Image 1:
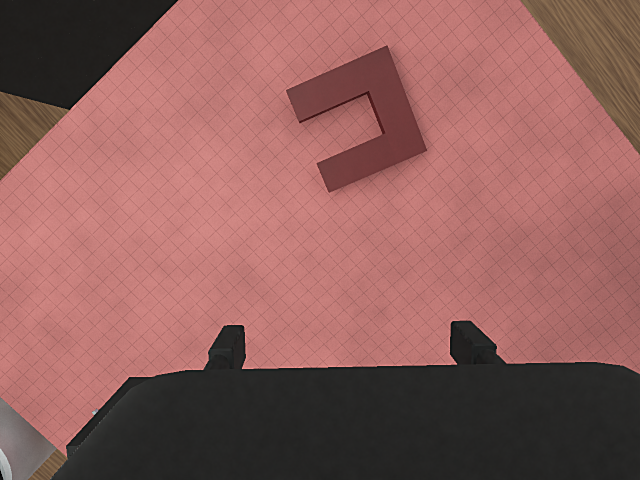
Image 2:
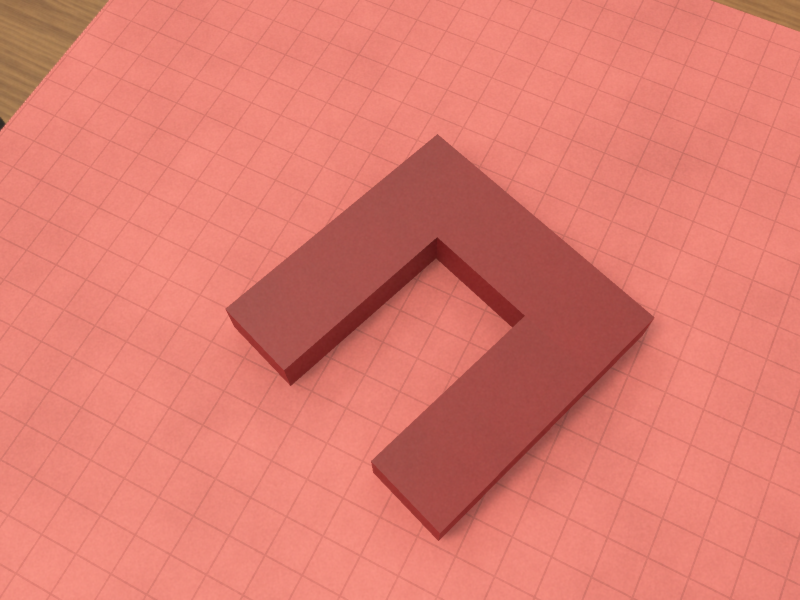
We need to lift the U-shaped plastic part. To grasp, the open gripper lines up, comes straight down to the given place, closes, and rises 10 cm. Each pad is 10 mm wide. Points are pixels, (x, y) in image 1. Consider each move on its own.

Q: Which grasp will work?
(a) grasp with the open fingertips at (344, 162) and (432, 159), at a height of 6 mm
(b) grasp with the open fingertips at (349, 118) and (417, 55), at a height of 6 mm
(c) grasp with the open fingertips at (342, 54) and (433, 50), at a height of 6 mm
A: (b)

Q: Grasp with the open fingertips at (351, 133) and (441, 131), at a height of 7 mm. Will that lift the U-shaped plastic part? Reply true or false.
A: true

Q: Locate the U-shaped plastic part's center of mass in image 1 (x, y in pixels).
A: (362, 119)
